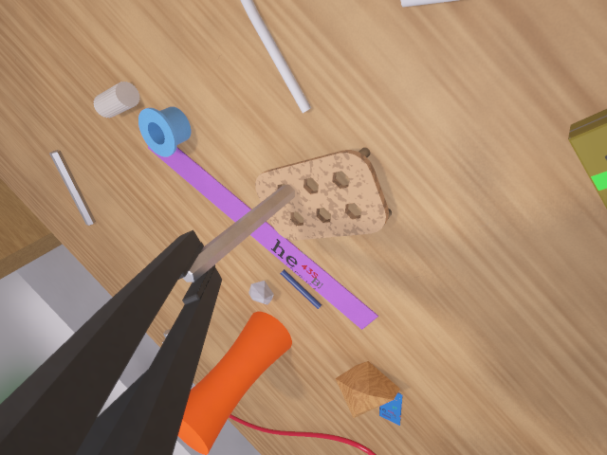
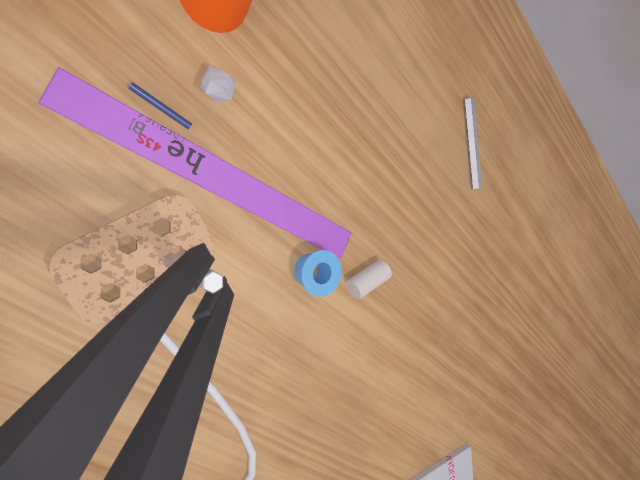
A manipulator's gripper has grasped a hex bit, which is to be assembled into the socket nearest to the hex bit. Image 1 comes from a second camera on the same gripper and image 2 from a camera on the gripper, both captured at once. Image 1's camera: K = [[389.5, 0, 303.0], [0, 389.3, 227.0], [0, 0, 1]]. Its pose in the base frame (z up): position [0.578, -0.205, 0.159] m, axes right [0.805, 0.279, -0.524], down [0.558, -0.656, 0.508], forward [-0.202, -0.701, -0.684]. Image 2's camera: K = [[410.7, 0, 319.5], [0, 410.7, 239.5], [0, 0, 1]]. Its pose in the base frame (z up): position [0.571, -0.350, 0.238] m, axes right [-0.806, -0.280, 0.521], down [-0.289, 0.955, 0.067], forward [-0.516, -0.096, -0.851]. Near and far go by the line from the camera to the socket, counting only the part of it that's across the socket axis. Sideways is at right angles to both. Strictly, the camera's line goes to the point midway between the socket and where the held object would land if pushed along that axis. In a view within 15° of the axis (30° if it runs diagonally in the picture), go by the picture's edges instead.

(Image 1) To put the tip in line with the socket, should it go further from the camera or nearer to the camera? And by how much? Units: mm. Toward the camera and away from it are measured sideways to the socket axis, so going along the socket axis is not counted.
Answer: further, 4.6 mm

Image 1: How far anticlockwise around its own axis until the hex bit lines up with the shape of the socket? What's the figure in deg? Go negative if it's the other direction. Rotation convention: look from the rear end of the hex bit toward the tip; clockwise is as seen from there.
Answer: -1.6

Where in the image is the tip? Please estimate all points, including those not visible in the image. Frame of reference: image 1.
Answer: [289, 191]

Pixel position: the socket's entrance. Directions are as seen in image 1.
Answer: [284, 191]

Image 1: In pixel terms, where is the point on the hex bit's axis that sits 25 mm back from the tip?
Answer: [260, 213]

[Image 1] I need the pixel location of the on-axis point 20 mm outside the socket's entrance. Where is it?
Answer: [262, 209]

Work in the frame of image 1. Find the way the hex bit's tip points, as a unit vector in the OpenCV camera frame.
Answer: [0.52, -0.51, 0.68]

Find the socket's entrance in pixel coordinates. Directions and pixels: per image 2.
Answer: [178, 255]

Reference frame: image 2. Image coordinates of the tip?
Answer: [170, 260]

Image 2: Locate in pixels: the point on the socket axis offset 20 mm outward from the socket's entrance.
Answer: [187, 259]

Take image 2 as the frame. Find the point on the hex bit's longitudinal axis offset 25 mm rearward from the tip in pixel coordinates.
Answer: [181, 266]

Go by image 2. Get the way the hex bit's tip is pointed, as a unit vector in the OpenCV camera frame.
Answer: [-0.52, -0.07, 0.85]

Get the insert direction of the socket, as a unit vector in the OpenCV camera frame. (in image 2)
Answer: [-0.52, -0.07, 0.85]

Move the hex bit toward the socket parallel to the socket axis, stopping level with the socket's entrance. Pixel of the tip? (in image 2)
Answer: [170, 260]

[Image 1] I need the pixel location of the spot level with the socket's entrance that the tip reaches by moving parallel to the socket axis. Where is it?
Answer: [290, 189]

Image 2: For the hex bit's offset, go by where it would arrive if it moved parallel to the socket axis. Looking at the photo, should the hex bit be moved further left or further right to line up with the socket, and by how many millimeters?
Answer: Further right, 4.1 mm

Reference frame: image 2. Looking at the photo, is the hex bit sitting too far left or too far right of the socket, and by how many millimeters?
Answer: Too far left, 4.1 mm
